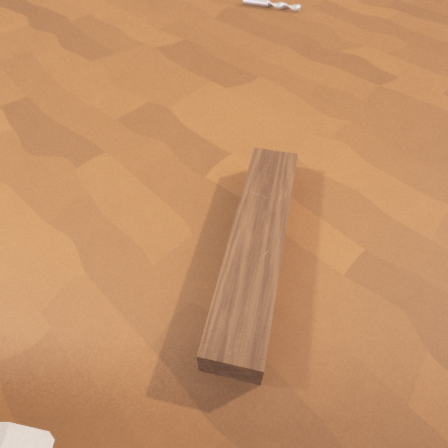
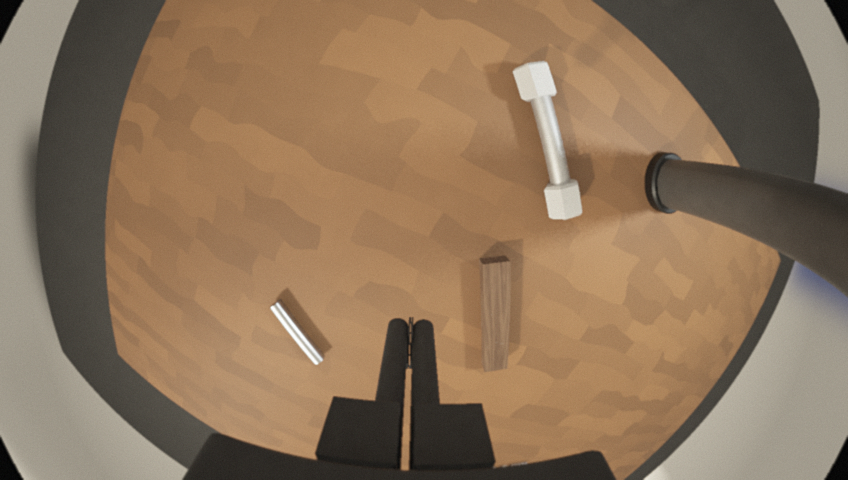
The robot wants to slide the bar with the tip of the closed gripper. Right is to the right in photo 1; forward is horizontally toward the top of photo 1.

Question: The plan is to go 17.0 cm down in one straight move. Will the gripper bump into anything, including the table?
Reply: No
